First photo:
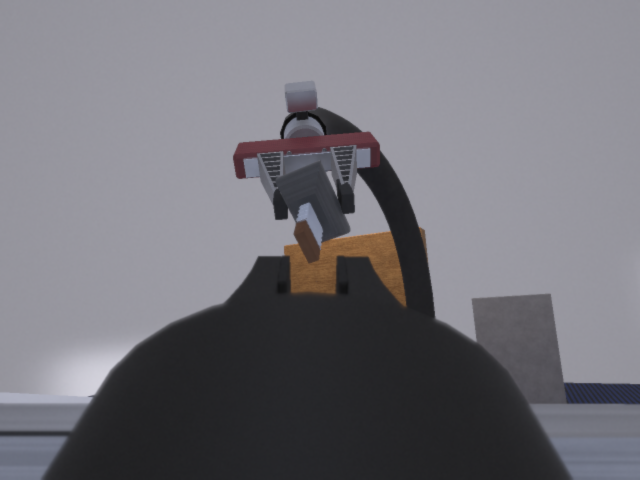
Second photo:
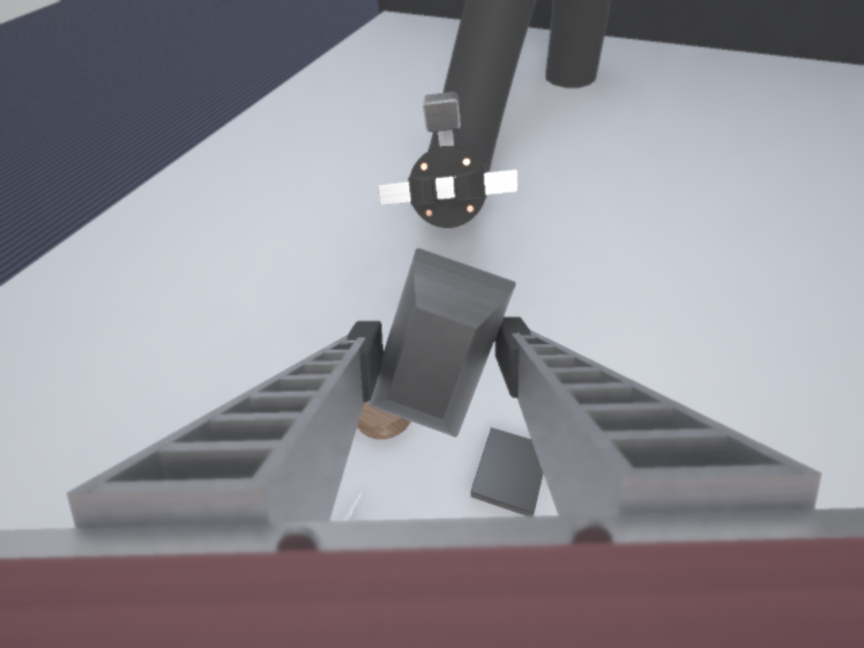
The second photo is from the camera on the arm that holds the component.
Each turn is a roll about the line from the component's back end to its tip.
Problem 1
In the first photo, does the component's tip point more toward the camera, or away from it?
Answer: Toward
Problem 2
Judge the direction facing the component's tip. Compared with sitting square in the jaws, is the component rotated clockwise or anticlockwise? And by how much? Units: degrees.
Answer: 20° anticlockwise
